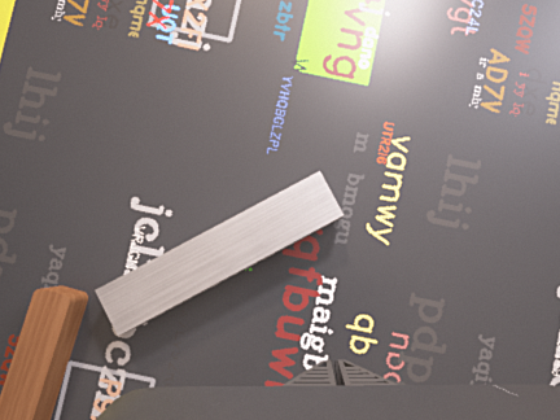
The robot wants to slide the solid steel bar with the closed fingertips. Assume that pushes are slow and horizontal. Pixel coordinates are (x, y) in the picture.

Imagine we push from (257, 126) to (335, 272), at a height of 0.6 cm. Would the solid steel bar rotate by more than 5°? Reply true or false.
true
